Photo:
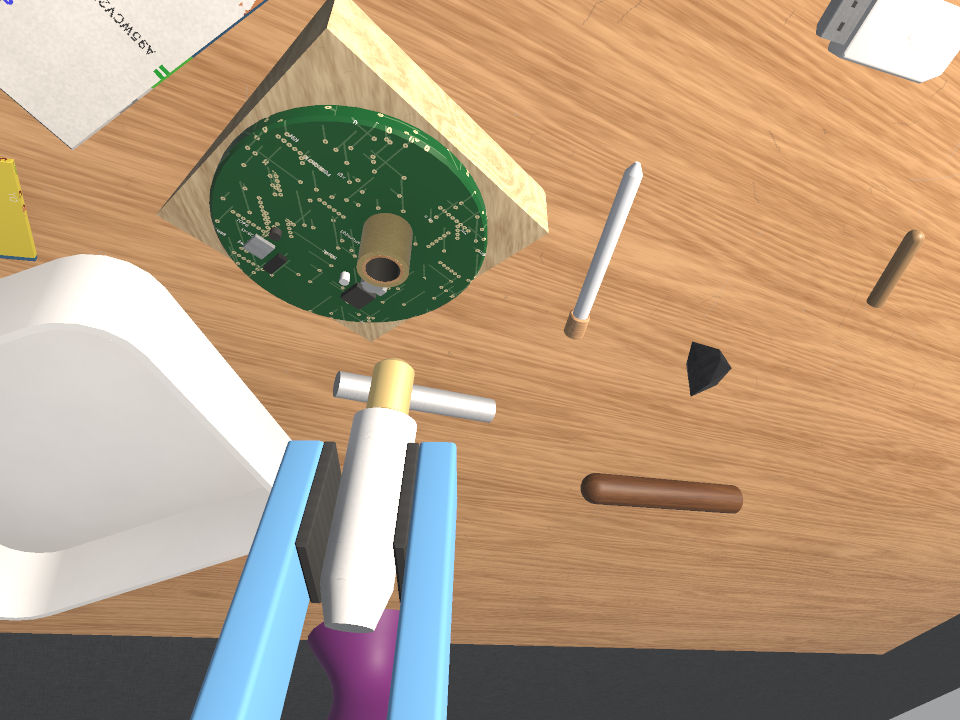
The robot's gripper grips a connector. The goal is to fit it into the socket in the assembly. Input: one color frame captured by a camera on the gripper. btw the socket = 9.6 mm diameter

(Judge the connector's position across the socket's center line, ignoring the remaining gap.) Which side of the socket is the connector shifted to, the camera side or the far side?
The camera side, 15.3 mm.
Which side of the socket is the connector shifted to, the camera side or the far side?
The camera side, 15.3 mm.
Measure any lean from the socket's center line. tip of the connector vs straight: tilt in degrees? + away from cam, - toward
-4°
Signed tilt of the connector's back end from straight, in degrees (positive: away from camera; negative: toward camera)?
+4°
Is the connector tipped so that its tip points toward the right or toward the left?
Its tip points toward the right.
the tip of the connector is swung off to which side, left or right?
right
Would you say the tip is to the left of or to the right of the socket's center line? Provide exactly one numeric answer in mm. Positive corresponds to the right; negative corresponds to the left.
5.8
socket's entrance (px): (382, 269)
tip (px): (395, 365)
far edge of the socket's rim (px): (381, 281)
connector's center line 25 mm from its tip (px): (376, 472)
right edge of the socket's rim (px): (400, 272)
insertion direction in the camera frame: [0.01, -0.81, 0.58]
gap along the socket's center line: 41.9 mm
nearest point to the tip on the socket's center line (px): (365, 399)
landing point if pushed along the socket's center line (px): (409, 232)
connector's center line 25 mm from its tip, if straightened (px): (384, 470)
